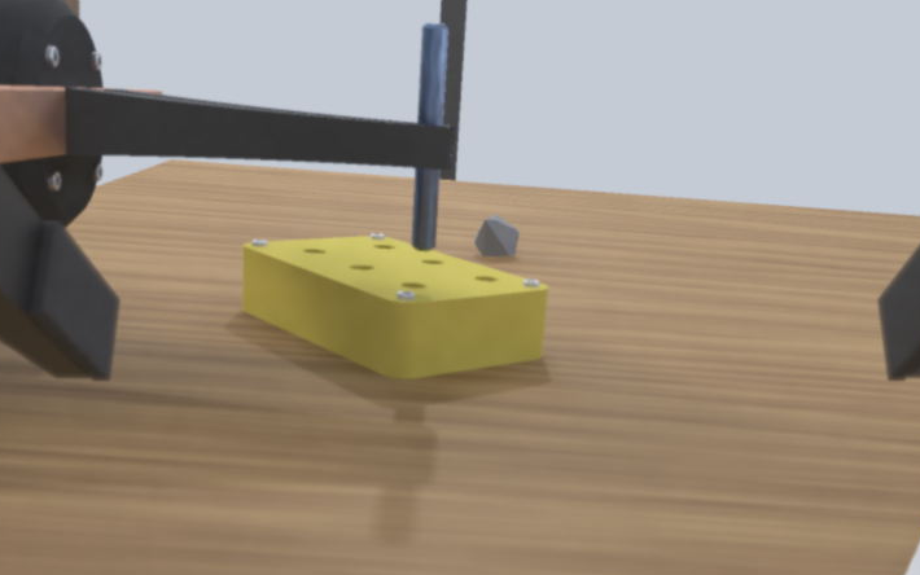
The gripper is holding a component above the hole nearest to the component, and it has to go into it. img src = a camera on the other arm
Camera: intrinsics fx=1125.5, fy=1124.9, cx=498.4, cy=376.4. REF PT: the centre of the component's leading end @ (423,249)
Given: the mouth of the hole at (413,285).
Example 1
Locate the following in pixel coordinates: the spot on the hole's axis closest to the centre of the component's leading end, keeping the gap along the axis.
(415,248)
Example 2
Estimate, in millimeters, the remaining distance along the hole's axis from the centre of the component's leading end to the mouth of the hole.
10.5 mm
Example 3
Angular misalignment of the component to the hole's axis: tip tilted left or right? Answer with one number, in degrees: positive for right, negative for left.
0
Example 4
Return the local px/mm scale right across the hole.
3.6
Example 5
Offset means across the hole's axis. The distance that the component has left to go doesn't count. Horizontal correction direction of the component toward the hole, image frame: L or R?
L
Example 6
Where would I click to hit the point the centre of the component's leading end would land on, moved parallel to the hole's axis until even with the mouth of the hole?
(421,286)
